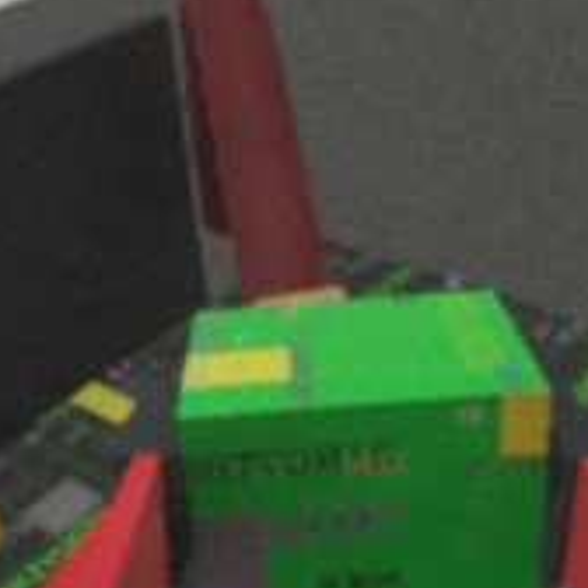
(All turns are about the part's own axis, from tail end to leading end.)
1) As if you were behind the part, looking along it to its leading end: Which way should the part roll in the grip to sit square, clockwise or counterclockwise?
clockwise

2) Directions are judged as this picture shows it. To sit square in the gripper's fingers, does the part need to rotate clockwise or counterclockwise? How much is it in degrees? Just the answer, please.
5° clockwise

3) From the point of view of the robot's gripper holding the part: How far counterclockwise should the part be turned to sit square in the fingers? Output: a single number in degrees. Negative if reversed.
-5
